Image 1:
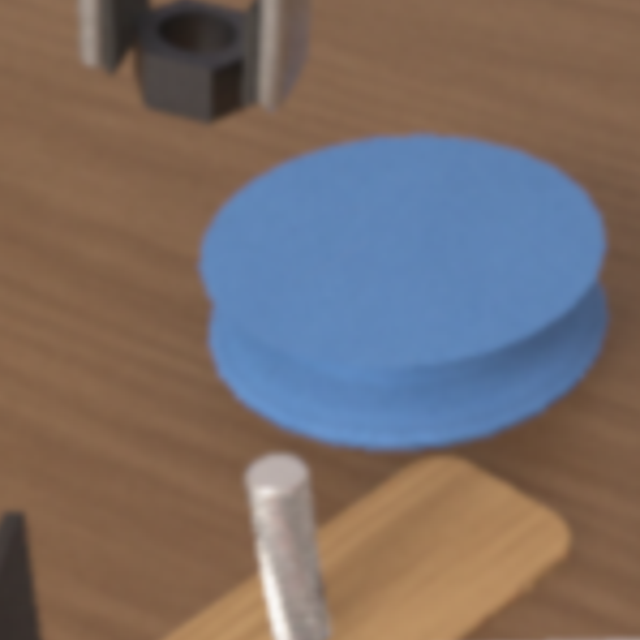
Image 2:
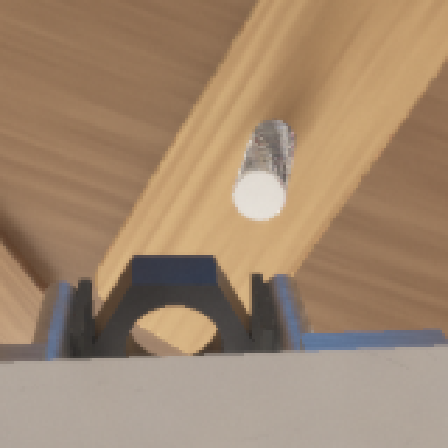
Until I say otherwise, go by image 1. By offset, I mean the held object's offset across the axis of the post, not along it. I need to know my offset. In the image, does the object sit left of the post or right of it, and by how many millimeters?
Left of it, 3 mm
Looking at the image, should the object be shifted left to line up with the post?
No
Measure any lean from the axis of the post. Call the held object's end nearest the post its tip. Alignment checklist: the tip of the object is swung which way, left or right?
left
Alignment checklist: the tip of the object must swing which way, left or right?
right
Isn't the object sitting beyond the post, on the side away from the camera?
Yes
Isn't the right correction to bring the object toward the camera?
Yes
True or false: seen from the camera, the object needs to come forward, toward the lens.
True
